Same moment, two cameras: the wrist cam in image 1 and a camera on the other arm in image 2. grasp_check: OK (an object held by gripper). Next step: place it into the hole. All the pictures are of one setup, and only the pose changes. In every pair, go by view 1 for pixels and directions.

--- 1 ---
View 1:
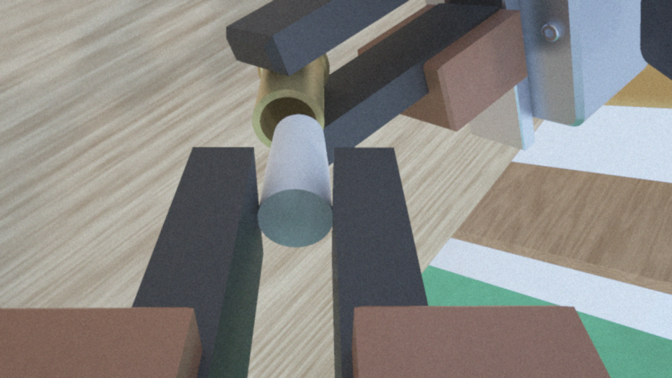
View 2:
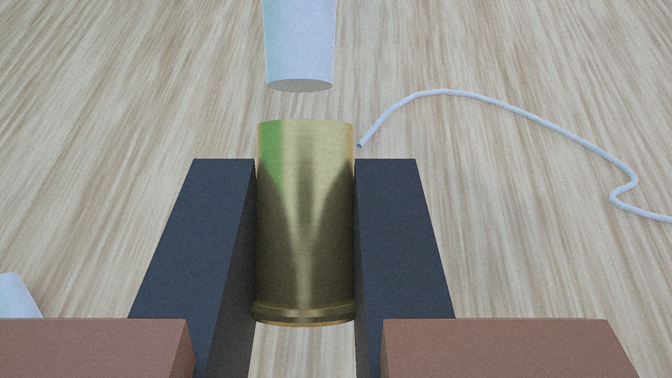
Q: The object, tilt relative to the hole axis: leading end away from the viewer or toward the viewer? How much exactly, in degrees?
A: 0 degrees
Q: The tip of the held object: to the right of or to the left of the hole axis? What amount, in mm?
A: Right, 2.4 mm

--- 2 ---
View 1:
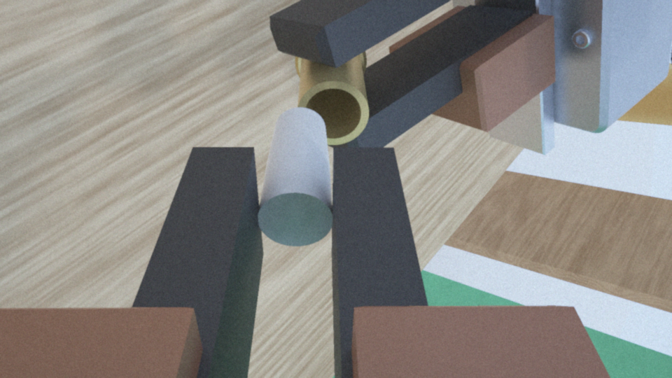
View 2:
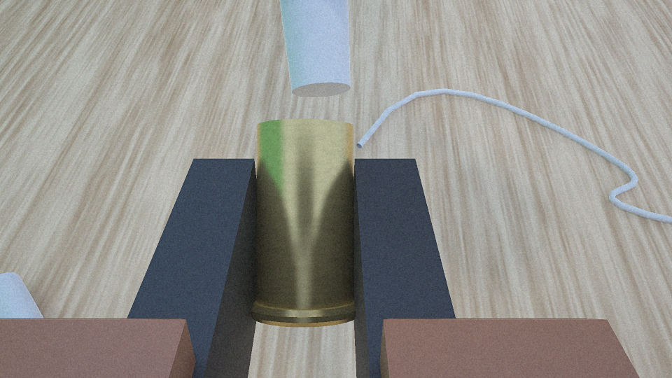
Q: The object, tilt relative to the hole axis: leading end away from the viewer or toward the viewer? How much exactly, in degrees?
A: Toward, 5 degrees
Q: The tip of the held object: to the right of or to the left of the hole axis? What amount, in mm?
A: Left, 6.4 mm

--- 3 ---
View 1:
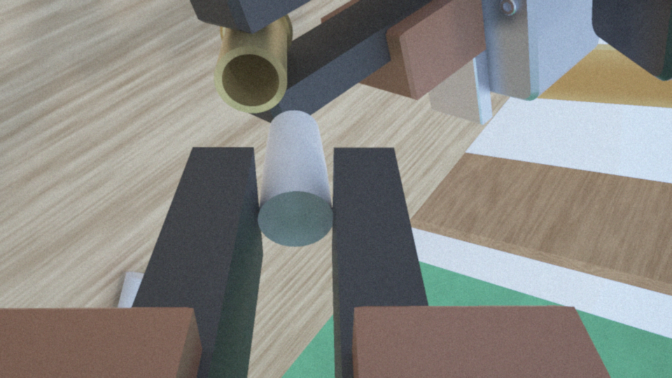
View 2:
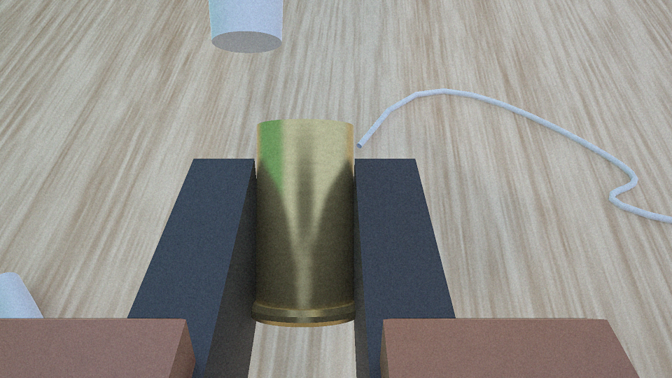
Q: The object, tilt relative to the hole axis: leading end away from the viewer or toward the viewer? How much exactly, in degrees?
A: Toward, 2 degrees
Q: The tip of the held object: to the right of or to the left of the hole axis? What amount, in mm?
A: Right, 8.9 mm

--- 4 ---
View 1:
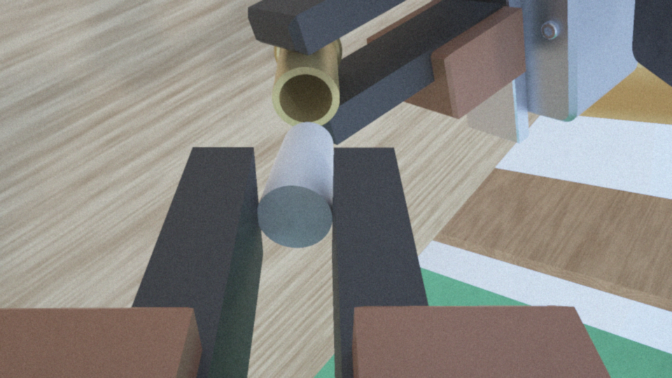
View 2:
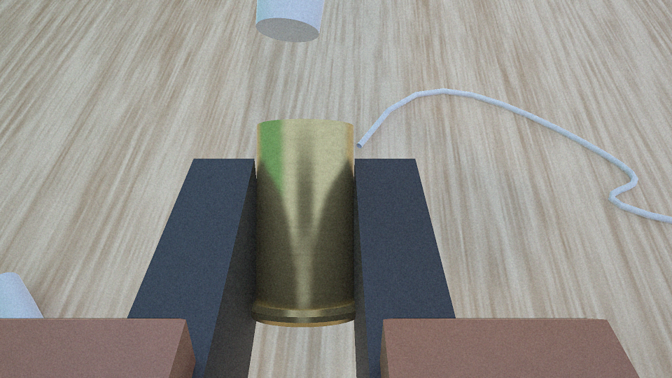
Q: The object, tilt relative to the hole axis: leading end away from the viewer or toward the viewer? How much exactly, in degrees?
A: Away, 4 degrees
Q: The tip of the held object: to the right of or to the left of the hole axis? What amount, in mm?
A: Right, 1.0 mm
